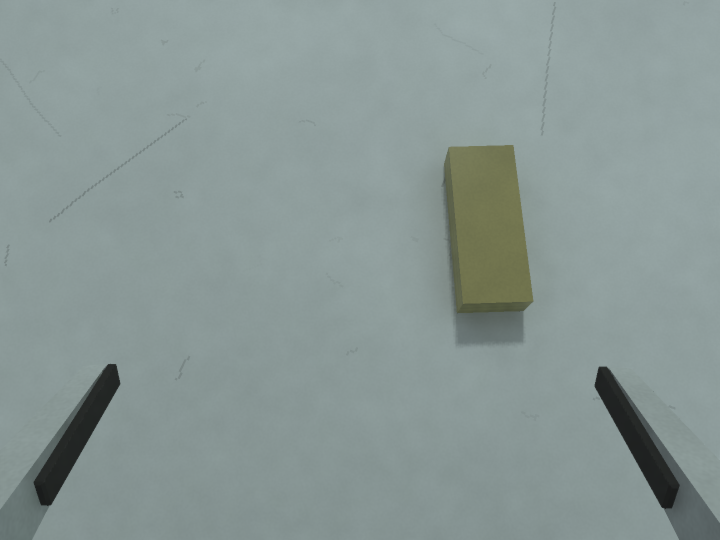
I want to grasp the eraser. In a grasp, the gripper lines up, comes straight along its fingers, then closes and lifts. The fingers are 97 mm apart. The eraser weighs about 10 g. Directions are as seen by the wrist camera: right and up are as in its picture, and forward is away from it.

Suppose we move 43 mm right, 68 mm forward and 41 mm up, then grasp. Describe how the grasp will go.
It's held firmly, and lifts cleanly.

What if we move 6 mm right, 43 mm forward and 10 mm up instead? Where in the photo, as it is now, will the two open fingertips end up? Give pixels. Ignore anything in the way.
(204, 311) and (558, 313)

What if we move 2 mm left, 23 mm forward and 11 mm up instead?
(150, 310) and (552, 313)
